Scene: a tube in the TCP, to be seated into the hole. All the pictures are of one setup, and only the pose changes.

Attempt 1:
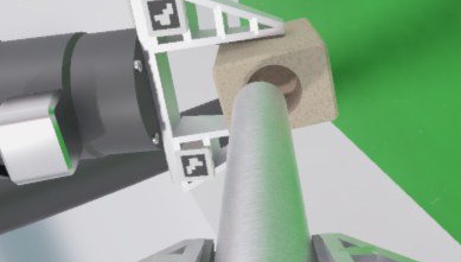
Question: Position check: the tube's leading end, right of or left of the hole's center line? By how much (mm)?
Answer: 6.1 mm left
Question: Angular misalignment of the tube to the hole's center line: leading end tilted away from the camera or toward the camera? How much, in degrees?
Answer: 1 degree toward
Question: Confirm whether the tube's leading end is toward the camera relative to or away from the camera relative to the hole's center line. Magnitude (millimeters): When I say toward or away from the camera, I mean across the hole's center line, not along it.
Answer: 0.5 mm away
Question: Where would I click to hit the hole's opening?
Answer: [273, 92]
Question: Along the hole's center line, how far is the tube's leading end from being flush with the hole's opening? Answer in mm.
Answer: 13.7 mm

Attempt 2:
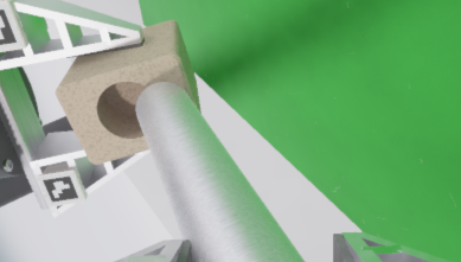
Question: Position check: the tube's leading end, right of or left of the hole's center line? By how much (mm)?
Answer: 12.3 mm right
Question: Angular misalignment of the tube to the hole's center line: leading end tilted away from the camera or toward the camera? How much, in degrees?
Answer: 3 degrees away
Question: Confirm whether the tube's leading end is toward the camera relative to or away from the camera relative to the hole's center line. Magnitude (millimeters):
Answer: 4.5 mm toward
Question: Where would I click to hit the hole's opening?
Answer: [129, 111]
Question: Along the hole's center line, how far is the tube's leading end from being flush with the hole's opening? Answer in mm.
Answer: 3.4 mm

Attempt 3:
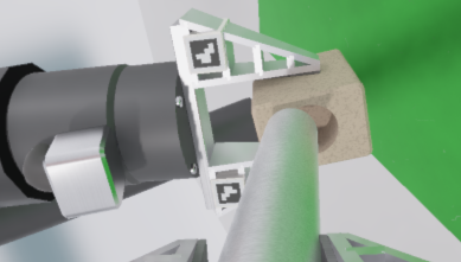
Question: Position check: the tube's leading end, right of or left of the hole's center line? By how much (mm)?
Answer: 8.0 mm left
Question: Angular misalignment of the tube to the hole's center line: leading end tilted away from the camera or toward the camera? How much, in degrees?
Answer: 9 degrees away
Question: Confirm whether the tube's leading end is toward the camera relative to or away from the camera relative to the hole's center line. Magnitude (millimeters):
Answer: 7.1 mm toward
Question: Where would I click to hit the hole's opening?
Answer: [310, 130]
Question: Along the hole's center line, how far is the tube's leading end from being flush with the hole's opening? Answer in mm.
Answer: 14.2 mm

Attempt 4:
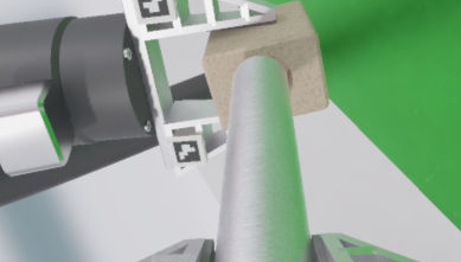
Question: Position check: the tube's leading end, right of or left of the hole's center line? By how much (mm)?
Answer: 1.5 mm left
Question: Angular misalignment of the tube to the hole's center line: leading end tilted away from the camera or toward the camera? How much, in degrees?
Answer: 3 degrees toward
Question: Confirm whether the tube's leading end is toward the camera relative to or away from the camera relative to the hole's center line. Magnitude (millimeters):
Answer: 6.3 mm toward
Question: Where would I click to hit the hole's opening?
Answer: [264, 82]
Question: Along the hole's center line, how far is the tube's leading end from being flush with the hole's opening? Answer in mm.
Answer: 14.9 mm

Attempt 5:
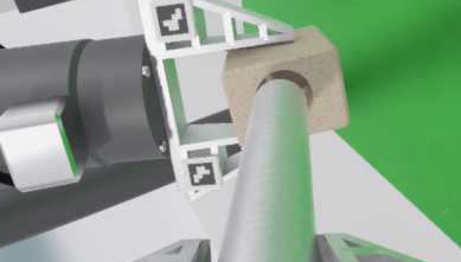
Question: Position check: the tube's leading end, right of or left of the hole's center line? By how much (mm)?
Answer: 2.0 mm left
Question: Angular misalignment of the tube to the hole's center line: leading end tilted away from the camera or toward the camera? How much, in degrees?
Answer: 2 degrees toward
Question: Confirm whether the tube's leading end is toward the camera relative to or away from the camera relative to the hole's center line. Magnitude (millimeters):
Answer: 1.0 mm toward
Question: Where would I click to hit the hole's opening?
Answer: [284, 98]
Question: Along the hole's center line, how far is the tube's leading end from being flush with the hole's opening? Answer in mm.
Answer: 9.9 mm

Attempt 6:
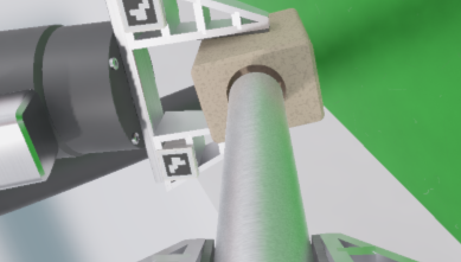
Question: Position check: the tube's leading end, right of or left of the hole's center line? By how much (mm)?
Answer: 0.3 mm left
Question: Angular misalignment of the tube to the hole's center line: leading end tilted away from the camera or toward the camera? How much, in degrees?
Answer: 0 degrees
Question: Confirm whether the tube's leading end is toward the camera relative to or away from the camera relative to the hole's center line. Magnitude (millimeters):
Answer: 0.1 mm toward
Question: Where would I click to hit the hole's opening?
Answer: [256, 93]
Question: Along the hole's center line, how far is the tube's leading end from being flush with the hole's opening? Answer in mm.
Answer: 4.9 mm

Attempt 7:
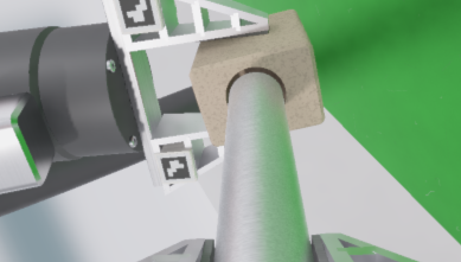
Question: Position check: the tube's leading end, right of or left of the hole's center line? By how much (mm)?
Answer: 0.0 mm
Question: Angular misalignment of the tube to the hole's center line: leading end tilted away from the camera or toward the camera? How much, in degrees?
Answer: 0 degrees
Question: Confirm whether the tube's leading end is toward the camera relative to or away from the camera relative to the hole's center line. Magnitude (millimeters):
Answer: 0.0 mm
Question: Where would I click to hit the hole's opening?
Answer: [255, 96]
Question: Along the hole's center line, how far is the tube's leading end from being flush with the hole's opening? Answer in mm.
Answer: 1.9 mm

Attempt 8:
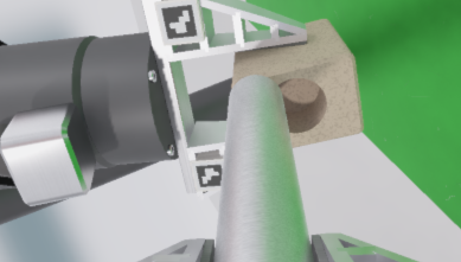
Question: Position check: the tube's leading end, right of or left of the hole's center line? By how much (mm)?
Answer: 15.0 mm left
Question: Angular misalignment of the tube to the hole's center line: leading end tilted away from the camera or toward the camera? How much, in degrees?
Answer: 1 degree away
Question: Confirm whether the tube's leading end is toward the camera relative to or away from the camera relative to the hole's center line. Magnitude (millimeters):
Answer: 6.0 mm toward
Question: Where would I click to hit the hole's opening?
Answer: [296, 106]
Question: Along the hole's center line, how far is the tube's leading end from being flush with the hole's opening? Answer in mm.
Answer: 2.2 mm
